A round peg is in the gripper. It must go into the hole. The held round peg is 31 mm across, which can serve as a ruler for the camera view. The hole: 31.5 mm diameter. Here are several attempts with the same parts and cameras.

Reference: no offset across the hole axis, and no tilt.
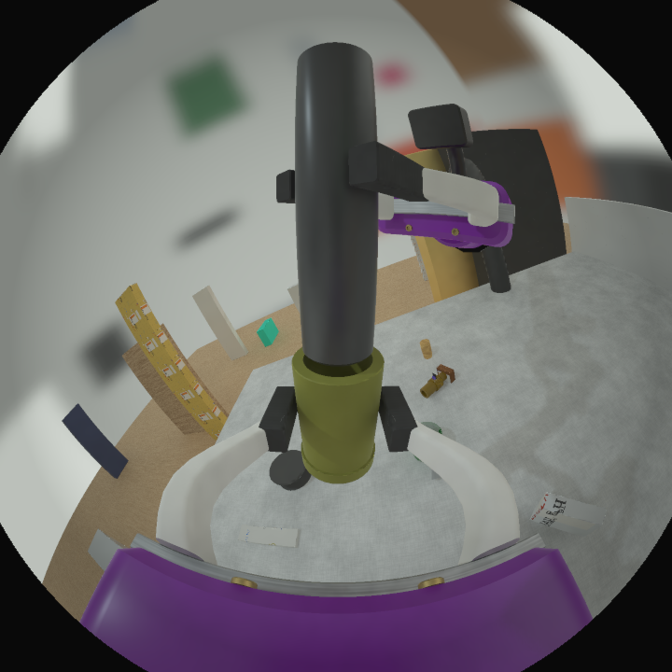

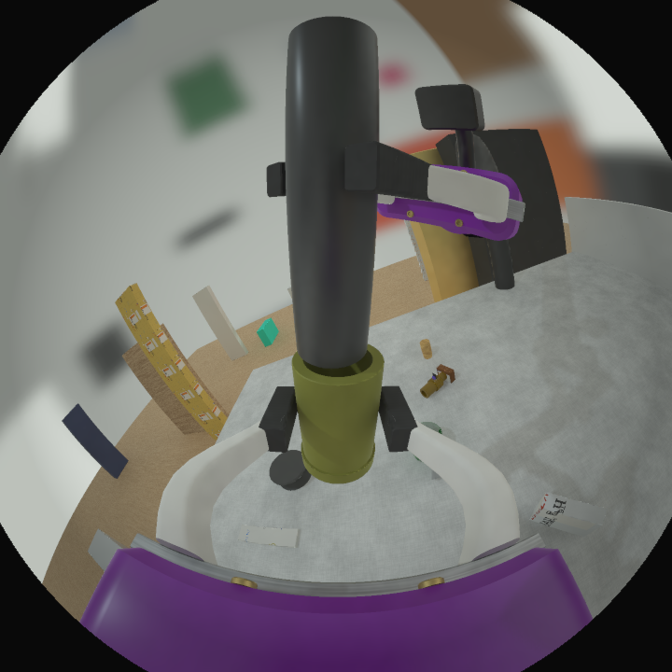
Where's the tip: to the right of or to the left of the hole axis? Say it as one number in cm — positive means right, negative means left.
-0.26
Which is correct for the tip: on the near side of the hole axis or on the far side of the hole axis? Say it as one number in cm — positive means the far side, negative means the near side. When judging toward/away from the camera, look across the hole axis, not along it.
0.08
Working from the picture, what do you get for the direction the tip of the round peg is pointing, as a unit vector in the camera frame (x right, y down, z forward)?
[0.00, 0.83, 0.55]

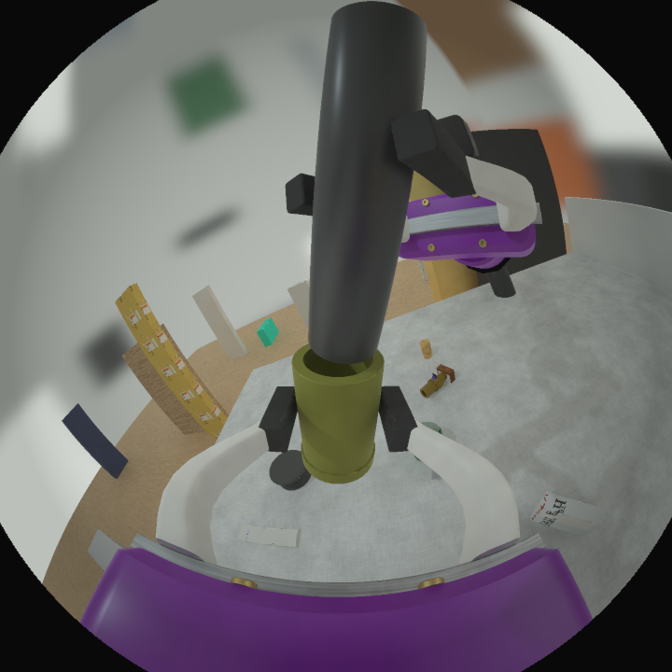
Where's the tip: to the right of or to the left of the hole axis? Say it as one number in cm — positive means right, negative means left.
0.22
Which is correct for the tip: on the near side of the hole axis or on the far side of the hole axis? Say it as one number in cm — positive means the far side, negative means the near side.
0.20
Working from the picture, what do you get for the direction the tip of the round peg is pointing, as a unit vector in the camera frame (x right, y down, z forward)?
[-0.08, 0.78, 0.62]

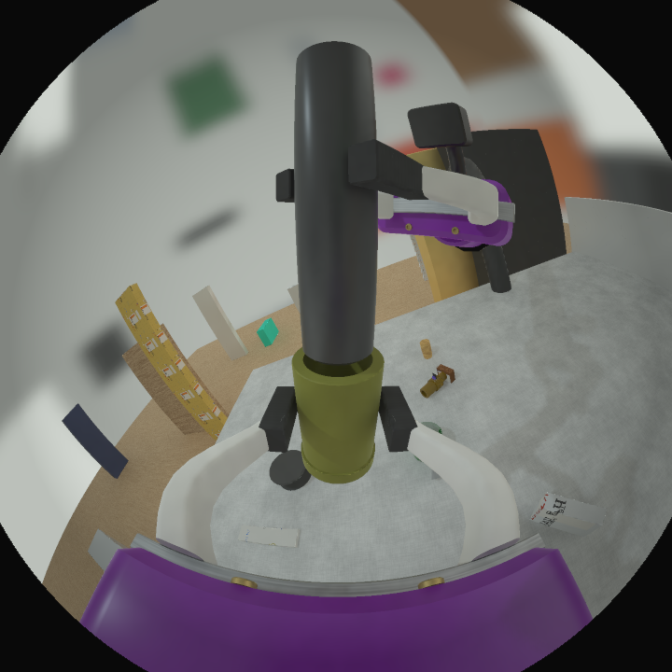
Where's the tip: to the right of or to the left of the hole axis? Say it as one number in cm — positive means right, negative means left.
0.01
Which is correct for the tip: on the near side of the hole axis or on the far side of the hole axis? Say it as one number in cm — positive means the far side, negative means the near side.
-0.01
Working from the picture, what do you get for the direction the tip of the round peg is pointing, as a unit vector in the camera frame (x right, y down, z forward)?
[0.01, 0.91, 0.42]

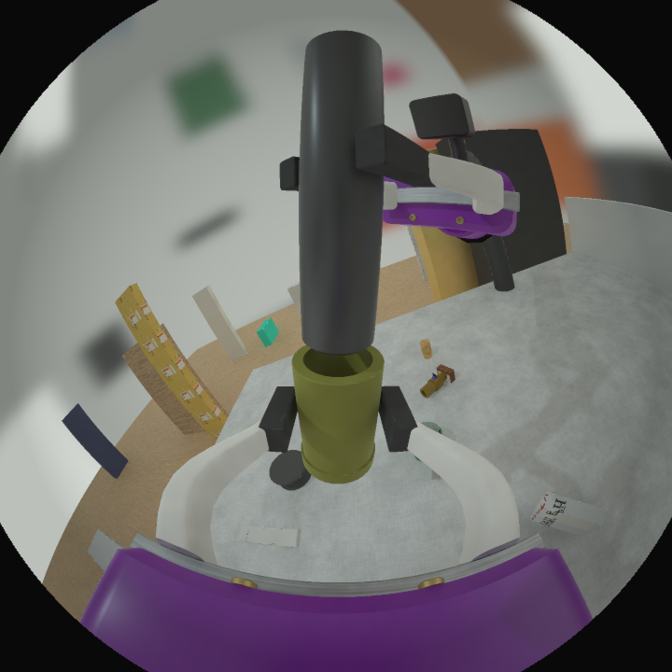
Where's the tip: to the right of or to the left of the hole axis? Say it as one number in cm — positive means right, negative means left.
0.00
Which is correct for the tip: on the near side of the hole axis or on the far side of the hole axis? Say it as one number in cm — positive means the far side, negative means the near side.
-0.01
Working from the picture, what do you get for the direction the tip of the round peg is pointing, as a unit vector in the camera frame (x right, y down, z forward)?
[-0.02, 0.89, 0.45]

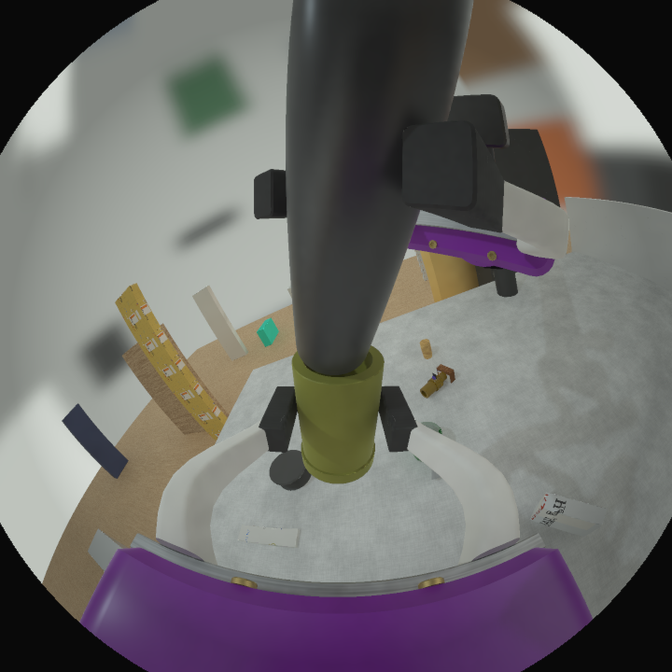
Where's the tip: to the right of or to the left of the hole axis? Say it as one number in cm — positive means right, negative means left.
-0.24
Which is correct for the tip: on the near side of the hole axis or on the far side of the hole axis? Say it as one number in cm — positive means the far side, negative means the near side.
-0.14
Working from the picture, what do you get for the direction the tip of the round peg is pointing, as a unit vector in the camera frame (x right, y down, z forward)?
[-0.08, 0.55, 0.83]
